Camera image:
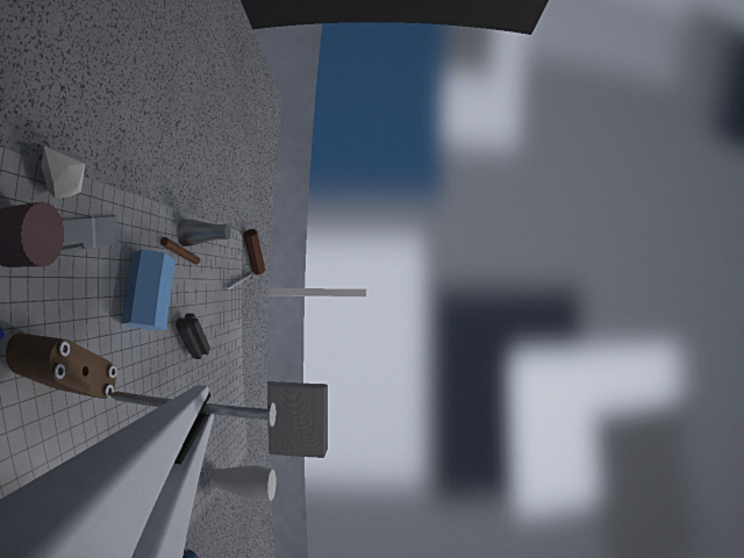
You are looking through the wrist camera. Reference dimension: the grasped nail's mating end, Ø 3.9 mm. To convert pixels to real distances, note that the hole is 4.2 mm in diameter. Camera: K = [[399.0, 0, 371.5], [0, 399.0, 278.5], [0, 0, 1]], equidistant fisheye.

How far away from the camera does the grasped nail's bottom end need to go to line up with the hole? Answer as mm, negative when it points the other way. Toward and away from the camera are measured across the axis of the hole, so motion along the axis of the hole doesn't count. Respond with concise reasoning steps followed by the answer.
Leading end at (107, 394), hole at (85, 371)
Gap along the axis ≈ 7.2 mm
Pushed straight in, it lands at (94, 391)
Its miss has a component of 10.9 px further from the camera
Scale that way ≈ 1.51 px/mm
Offset = 10.9 / 1.51 = 7.2 mm
Final answer: -7.2
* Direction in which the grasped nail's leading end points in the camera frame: [-1.00, -0.01, 0.02]
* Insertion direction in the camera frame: [-1.00, -0.01, 0.02]
